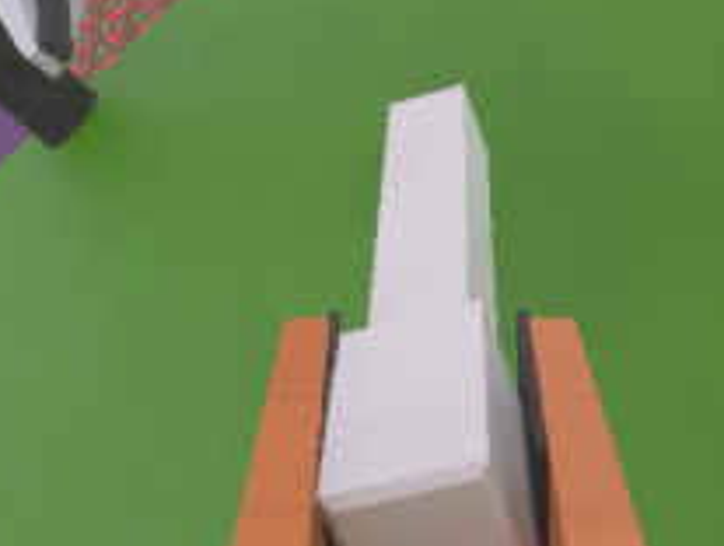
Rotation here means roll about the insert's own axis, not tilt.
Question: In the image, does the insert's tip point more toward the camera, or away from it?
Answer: Away
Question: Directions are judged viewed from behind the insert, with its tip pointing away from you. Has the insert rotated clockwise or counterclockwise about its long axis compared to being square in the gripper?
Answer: Counterclockwise
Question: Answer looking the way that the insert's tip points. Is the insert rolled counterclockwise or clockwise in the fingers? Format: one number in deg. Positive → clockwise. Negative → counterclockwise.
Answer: -17
